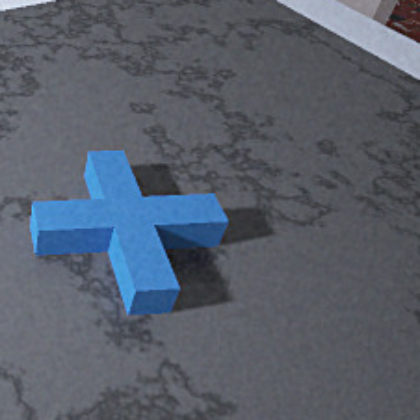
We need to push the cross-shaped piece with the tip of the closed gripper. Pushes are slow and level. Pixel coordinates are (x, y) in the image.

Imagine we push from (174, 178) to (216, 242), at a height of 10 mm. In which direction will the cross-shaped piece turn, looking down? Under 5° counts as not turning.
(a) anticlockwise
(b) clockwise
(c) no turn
b
